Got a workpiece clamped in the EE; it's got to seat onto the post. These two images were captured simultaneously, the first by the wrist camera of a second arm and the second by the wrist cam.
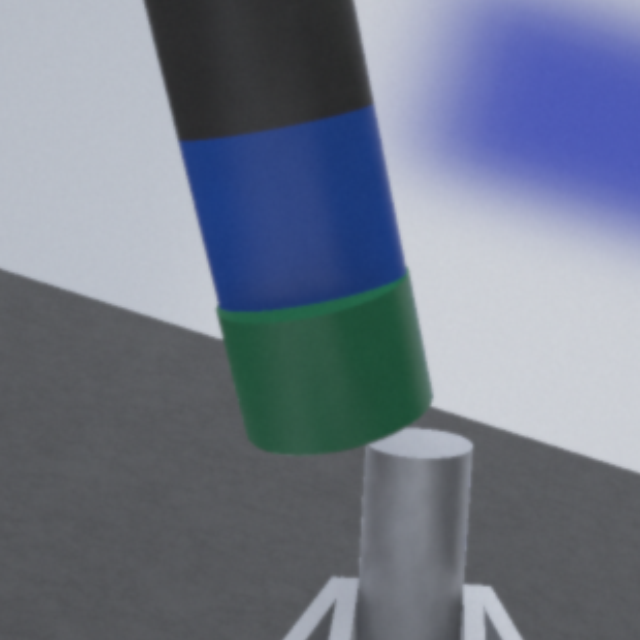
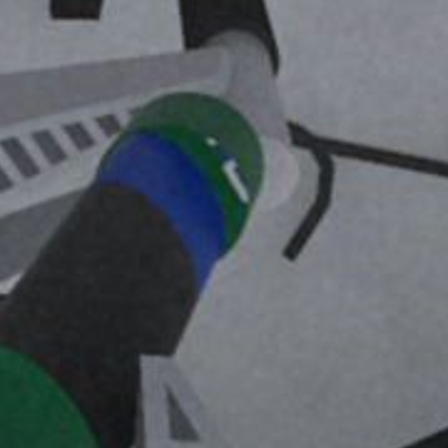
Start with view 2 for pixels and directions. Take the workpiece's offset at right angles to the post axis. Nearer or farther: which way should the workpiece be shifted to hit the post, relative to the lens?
Farther
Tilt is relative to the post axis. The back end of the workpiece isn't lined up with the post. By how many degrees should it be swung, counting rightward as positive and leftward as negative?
+13°
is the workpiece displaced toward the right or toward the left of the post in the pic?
toward the left
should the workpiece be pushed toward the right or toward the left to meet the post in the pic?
toward the right
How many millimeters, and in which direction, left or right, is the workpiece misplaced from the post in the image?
8.2 mm, left
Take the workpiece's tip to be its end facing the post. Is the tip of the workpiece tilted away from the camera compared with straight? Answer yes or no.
yes
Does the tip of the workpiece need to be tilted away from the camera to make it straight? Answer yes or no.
no
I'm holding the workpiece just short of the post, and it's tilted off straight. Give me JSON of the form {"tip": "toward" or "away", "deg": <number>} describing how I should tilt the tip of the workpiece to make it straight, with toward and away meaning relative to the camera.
{"tip": "toward", "deg": 9}
